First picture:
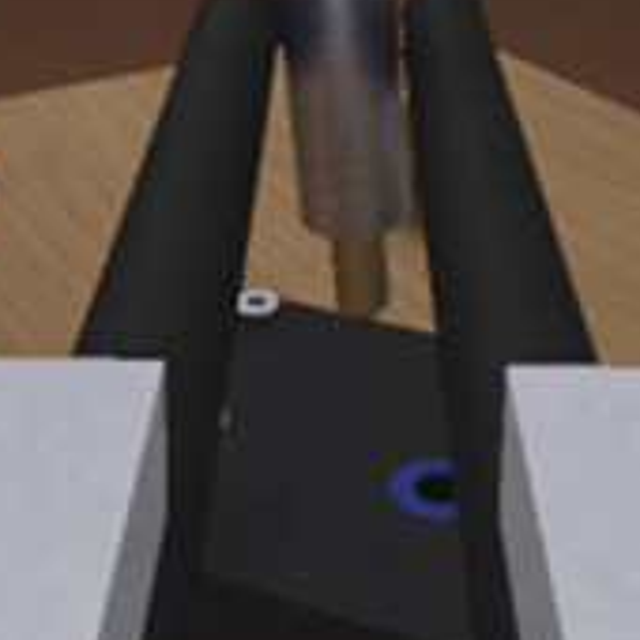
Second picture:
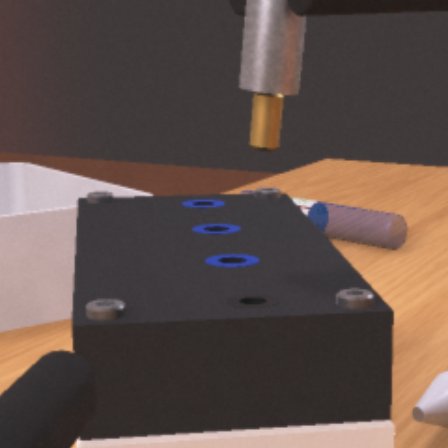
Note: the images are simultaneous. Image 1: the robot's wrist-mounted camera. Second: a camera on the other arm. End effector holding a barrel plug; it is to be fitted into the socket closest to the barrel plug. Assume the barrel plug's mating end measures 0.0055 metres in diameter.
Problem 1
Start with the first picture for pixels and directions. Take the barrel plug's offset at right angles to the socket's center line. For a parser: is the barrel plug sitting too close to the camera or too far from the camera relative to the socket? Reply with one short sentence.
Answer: It is too close to the camera.
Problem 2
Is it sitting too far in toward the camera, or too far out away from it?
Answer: Too far in toward the camera
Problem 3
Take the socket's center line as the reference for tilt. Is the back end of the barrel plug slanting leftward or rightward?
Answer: It slants leftward.
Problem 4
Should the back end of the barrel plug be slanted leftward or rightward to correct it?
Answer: It should be slanted rightward.
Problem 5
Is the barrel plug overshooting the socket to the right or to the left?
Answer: left
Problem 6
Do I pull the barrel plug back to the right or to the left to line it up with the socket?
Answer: right
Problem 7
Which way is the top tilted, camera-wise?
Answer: Toward the camera.
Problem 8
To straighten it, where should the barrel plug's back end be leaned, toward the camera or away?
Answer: It should be leaned away from the camera.
